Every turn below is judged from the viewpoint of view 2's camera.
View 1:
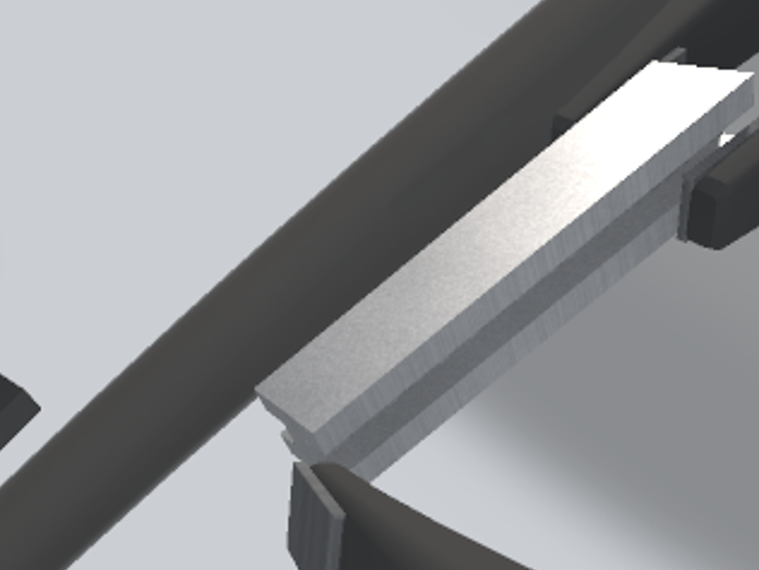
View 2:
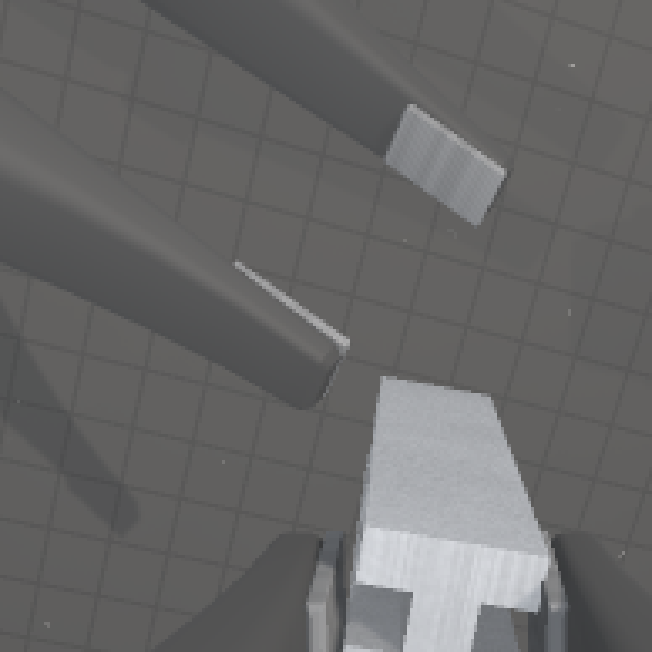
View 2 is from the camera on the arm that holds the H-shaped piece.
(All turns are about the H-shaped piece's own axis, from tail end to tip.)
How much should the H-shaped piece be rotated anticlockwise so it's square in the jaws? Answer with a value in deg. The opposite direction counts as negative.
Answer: 10
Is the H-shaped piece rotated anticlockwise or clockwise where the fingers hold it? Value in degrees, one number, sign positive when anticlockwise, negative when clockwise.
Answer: -10
